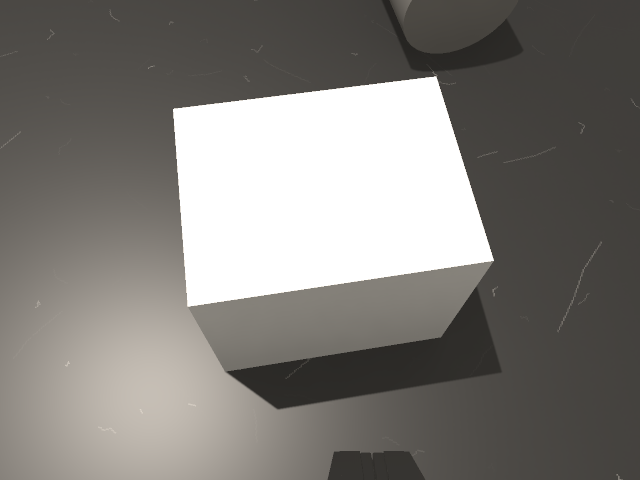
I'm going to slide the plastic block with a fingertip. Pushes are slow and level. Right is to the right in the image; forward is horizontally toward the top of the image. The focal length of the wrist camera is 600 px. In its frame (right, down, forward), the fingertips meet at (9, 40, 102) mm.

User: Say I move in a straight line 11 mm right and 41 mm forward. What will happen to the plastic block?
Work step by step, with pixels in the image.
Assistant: The push goes from (370, 475) to (421, 255).
In the image, it goes mostly up.
The center of mass is at (322, 235).
The push's line passes right of the center of mass.
Pushing up, right of the center of mass, turns it counterclockwise.
Answer: It slides, and turns counterclockwise by about 25° (seen from above).
